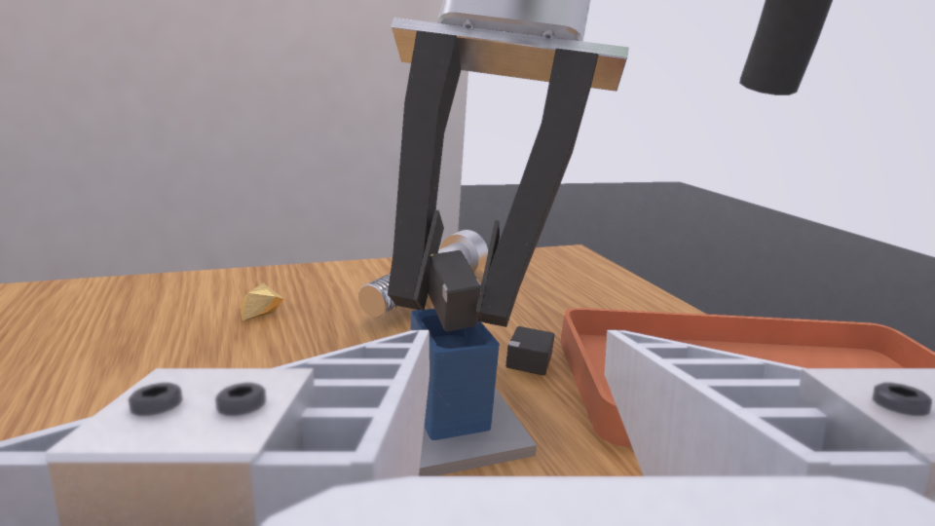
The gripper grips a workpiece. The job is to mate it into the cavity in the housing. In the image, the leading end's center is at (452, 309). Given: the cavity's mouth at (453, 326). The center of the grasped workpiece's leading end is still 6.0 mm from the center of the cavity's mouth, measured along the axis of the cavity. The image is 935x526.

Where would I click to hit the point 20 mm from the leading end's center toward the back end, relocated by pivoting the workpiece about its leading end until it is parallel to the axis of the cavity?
(455, 261)
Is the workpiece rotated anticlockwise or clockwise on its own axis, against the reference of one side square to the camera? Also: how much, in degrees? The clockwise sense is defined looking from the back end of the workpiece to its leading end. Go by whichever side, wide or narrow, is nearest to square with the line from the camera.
anticlockwise, 20 degrees
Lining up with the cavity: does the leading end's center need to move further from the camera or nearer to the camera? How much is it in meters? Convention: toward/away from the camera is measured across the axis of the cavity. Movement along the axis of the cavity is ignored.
nearer, 0.0025 m
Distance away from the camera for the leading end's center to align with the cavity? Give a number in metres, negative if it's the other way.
-0.0025
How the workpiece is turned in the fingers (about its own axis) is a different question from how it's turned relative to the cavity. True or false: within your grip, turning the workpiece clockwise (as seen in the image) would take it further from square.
False
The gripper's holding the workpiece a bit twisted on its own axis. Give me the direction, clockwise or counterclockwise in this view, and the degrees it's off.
Counterclockwise, 31°
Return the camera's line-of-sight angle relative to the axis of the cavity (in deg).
63 degrees
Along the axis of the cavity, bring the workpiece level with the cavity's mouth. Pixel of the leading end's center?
(451, 323)
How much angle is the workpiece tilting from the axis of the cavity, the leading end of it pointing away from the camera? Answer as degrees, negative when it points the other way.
17
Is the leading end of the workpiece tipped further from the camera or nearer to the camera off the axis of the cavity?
further
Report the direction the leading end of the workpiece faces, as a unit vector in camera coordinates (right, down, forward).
[-0.06, 0.80, 0.60]
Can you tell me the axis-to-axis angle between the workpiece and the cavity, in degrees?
17 degrees
